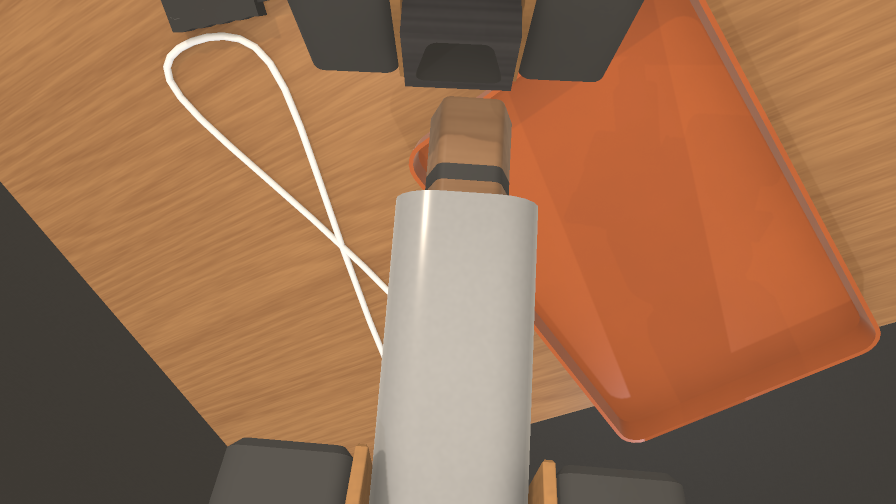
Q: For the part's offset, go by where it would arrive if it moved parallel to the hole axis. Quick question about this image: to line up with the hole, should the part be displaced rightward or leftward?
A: It should be displaced leftward.
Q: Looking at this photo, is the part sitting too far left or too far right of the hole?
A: It's sitting too far right.
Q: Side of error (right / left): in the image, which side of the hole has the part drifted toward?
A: Right
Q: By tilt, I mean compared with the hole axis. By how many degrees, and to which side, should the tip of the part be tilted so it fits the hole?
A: 1.7° to the left
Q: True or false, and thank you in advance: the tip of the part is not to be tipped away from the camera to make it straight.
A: False
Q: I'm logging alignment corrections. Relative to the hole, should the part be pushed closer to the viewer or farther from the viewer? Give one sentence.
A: It should be pushed closer to the viewer.
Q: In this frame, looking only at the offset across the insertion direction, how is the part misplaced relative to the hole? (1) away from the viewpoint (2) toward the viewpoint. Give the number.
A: 1
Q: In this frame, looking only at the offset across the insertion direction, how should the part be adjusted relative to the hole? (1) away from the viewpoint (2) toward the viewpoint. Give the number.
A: 2
